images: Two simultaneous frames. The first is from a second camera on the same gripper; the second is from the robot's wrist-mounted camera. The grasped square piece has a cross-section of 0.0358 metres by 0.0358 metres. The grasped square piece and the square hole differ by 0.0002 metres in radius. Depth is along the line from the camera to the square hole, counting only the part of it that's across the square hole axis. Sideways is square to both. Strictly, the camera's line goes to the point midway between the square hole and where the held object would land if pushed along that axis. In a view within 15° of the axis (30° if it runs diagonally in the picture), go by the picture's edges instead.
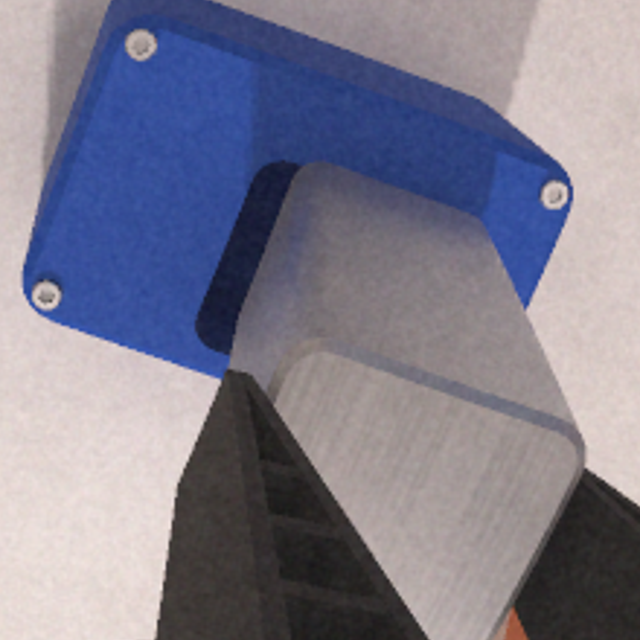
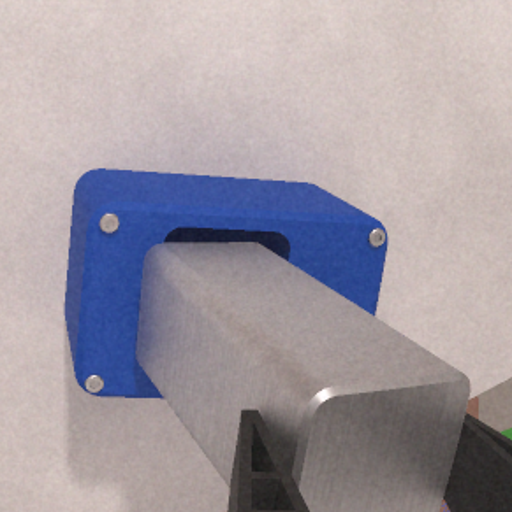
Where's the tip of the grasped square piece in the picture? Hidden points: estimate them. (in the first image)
(361, 283)

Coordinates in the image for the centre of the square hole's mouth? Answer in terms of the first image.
(320, 282)

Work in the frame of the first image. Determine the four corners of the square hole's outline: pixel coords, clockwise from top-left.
(263, 151), (454, 219), (372, 403), (185, 341)

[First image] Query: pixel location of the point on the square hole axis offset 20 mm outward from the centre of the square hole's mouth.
(337, 323)

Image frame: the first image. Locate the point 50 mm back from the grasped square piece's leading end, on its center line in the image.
(372, 389)

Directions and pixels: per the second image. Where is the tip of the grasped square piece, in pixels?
(201, 304)

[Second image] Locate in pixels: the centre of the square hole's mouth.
(222, 292)

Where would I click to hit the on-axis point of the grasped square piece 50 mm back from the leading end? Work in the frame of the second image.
(281, 379)

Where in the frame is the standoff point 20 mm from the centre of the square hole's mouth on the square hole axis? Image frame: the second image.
(241, 317)

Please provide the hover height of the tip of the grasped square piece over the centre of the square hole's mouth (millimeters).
2.5 mm

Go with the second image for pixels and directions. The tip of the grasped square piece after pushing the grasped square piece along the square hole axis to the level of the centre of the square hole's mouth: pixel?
(199, 301)

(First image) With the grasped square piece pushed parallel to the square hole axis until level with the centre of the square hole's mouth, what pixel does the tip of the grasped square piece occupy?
(359, 278)

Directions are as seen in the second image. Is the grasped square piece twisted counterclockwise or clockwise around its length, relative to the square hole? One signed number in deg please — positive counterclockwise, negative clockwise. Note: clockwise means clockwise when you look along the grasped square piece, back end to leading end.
+1

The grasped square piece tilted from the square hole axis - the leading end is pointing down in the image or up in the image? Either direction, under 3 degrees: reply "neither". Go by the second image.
neither

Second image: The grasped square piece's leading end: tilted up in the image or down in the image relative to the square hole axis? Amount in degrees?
0 degrees

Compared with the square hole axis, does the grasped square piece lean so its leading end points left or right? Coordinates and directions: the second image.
left

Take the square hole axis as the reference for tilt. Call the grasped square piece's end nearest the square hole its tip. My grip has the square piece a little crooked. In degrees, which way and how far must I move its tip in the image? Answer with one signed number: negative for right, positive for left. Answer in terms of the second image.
-8°

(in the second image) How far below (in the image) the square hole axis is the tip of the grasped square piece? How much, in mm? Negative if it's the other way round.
+2.4
